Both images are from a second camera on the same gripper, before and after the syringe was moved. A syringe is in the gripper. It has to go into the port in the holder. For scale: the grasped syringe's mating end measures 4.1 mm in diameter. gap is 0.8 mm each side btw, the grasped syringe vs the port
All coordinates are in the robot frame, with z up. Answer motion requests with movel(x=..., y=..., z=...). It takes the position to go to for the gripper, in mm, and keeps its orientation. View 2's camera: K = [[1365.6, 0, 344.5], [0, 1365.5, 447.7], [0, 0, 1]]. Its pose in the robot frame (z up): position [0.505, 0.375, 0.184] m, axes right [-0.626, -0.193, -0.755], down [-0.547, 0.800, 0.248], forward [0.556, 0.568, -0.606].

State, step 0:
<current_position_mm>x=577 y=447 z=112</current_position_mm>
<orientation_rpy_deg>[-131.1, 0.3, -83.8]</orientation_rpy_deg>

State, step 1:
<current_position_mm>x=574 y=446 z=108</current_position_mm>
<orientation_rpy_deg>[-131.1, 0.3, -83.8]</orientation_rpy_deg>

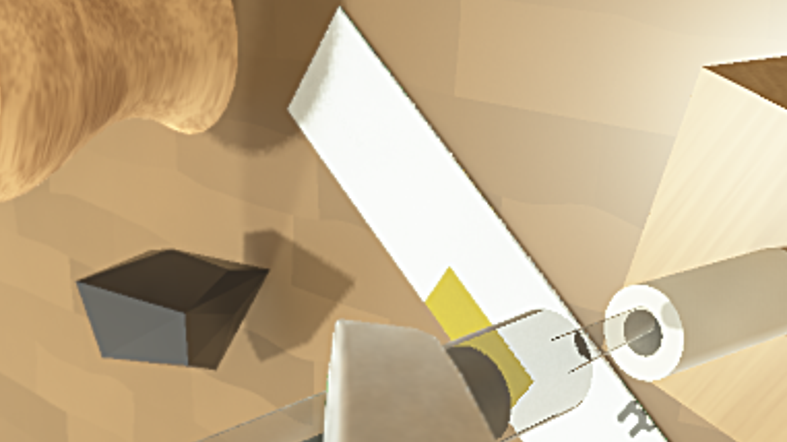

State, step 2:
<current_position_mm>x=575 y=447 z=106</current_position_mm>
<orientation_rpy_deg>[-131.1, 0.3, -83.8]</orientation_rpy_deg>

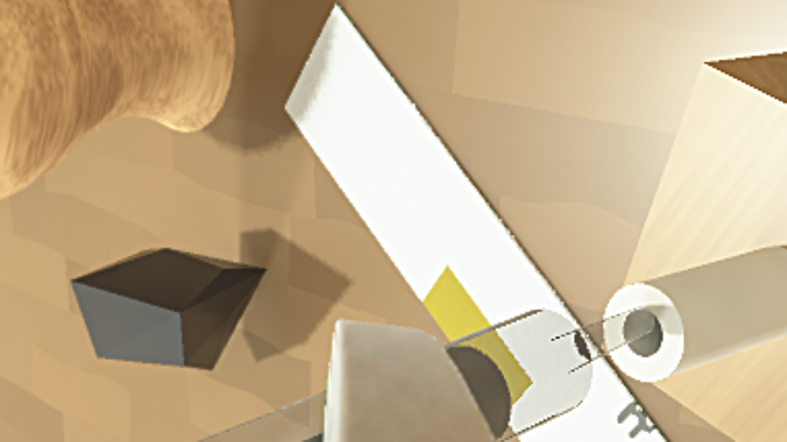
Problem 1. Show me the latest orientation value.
[-131.1, 0.3, -83.8]

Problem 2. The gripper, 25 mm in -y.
movel(x=575, y=422, z=106)

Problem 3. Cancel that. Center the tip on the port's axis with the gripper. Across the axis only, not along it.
movel(x=575, y=449, z=106)
